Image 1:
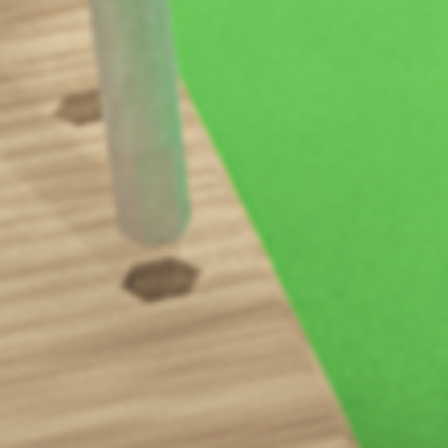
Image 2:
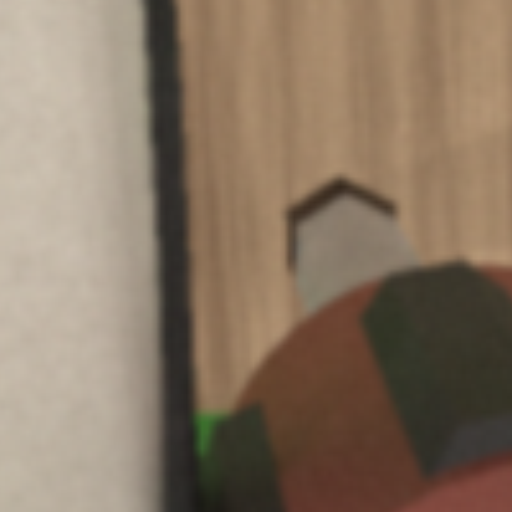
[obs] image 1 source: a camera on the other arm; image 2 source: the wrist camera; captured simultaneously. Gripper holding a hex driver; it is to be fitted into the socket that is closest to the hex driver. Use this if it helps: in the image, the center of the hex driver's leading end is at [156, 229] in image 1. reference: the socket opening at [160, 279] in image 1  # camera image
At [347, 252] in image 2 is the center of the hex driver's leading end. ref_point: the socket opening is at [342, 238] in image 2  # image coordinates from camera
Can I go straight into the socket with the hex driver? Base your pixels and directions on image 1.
Yes. It's lined up and straight, so slide it straight in.
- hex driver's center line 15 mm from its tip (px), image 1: [138, 82]
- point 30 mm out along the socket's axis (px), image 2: [374, 312]
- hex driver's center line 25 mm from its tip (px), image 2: [375, 316]
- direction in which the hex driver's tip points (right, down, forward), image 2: [0.04, -0.21, 0.98]
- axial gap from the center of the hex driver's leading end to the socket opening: 0.0054 m
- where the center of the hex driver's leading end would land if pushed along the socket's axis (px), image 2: [342, 240]
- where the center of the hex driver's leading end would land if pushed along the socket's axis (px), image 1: [162, 278]
